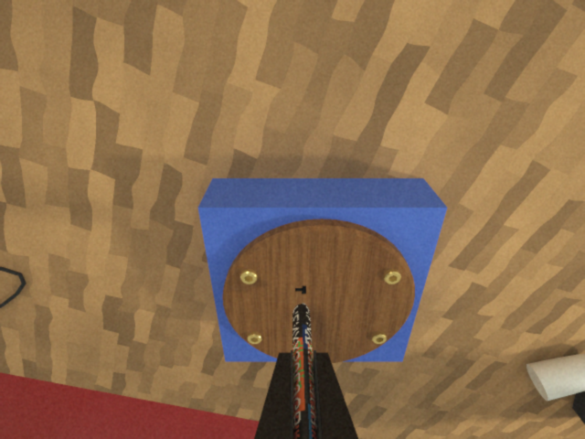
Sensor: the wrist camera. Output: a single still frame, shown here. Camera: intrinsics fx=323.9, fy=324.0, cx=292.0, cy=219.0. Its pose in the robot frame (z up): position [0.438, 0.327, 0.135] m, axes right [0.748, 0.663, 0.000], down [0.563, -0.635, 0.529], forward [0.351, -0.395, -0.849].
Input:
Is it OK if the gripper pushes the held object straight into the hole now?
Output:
Yes. It's lined up and straight, so slide it straight in.
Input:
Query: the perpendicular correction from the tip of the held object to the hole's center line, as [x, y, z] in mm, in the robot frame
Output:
[0.0, 0.0, 0.0]
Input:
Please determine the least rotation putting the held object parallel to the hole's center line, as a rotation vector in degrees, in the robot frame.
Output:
[0, 0, 0]
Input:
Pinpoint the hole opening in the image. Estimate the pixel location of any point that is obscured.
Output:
(300, 289)
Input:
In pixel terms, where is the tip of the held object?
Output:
(301, 304)
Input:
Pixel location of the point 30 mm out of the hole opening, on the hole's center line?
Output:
(302, 351)
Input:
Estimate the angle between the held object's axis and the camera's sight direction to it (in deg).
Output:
47
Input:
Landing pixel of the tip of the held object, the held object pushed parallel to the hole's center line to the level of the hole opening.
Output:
(300, 289)
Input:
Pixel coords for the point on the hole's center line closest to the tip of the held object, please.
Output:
(301, 304)
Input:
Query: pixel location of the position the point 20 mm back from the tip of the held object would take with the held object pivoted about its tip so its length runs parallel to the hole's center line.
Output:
(302, 347)
